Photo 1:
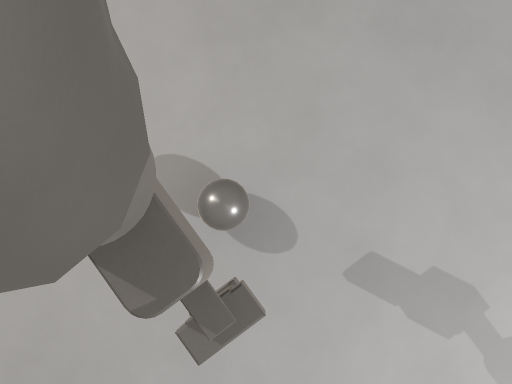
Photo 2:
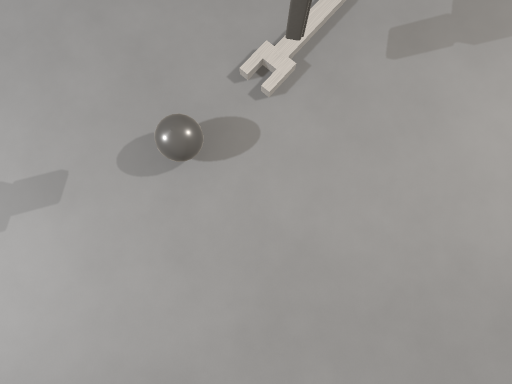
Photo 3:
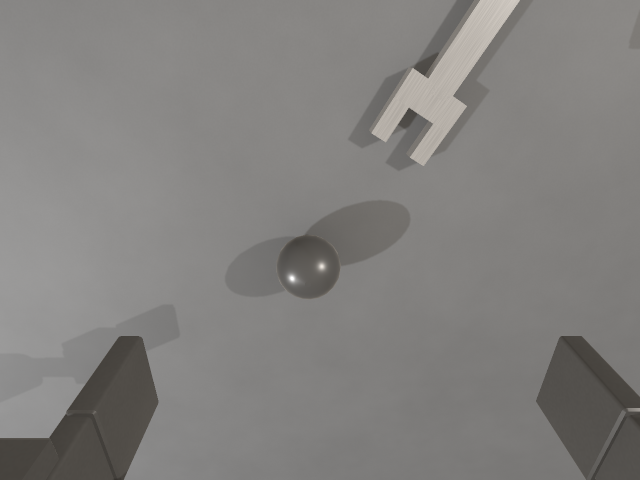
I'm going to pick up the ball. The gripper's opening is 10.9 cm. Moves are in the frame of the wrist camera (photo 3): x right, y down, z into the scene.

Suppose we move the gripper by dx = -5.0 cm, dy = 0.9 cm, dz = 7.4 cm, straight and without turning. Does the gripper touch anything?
No

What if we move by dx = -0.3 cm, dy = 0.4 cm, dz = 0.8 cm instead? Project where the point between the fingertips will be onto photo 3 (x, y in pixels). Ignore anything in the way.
(339, 375)
